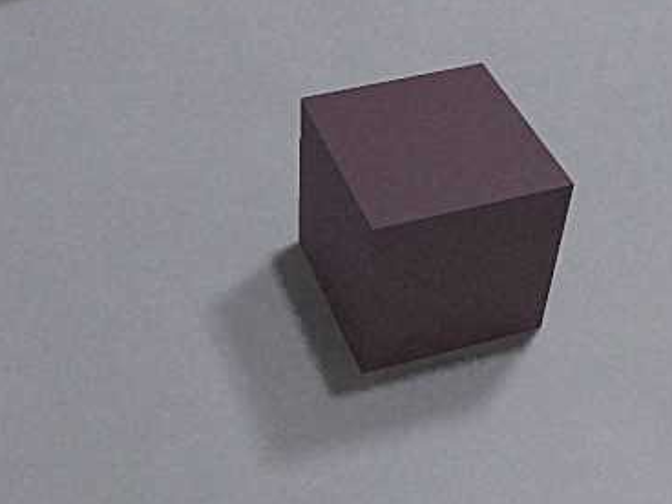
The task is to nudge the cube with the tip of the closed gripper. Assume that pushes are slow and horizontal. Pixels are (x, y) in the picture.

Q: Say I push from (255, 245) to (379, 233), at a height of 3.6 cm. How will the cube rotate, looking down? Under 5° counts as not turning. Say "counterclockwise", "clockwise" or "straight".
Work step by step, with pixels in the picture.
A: In the picture, it goes mostly right.
The center of mass is at (423, 215). Projected to the push's height, it's at (424, 205).
The push's line passes below the center of mass.
Pushing right, below the center of mass, turns it counterclockwise.
Answer: counterclockwise
